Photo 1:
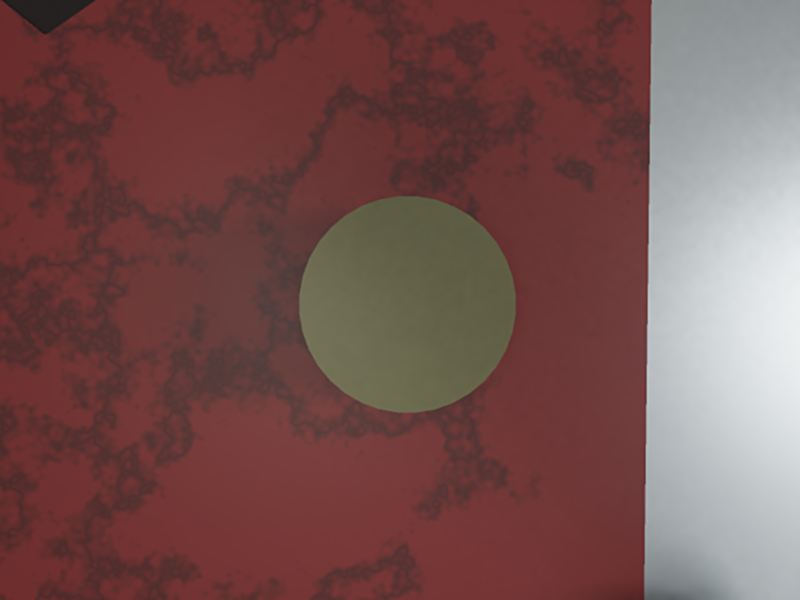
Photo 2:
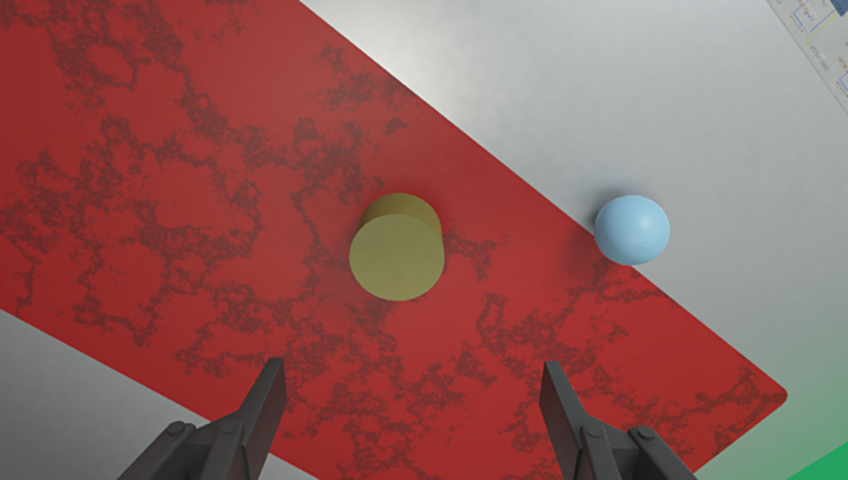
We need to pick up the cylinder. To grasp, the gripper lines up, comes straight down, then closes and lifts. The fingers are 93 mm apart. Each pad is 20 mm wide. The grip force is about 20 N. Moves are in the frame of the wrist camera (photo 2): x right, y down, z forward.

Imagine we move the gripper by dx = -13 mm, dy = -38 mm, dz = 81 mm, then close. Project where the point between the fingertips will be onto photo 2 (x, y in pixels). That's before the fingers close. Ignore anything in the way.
(393, 265)

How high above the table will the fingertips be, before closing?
48 mm

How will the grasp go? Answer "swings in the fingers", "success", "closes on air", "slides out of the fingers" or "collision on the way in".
closes on air

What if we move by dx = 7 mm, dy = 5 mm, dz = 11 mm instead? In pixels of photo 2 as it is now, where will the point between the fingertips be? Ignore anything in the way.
(433, 387)

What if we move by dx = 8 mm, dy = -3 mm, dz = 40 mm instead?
(434, 348)

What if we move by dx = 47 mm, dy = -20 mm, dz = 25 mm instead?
(528, 315)

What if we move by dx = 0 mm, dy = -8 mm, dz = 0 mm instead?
(413, 358)
